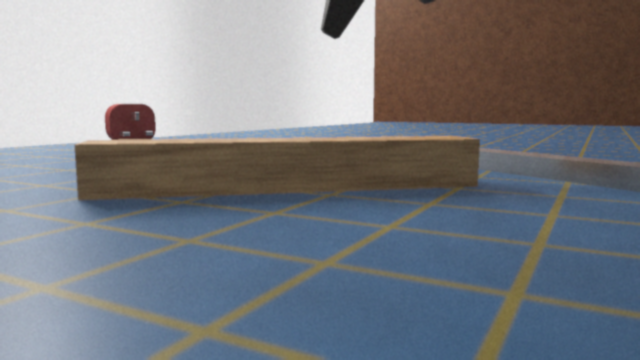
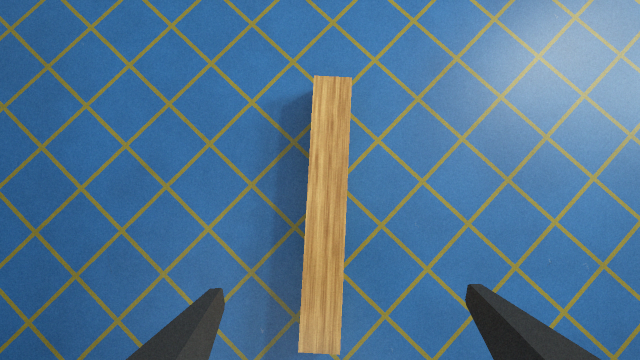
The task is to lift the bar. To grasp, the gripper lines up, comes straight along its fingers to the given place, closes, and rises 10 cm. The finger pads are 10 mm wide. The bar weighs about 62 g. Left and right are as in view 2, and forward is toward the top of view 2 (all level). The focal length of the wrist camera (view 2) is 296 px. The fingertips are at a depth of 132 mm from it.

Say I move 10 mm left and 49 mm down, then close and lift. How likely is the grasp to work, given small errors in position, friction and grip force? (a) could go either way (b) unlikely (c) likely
b
